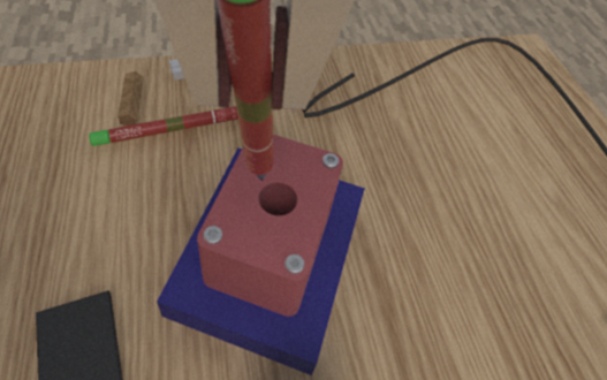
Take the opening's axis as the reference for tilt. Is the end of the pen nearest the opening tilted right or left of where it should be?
right
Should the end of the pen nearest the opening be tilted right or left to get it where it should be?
left
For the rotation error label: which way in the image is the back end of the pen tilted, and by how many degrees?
Left, 2°
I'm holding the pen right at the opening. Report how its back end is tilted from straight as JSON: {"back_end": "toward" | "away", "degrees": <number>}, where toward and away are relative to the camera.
{"back_end": "toward", "degrees": 18}
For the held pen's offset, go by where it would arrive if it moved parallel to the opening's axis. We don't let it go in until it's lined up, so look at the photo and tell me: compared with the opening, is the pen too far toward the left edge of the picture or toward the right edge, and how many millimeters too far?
Toward the left edge, 6.5 mm
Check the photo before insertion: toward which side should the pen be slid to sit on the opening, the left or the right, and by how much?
The right, 6.5 mm
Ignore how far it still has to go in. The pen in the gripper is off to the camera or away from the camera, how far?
To the camera, 12.6 mm.
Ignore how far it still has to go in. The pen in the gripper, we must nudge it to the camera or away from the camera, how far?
Away from the camera, 12.6 mm.
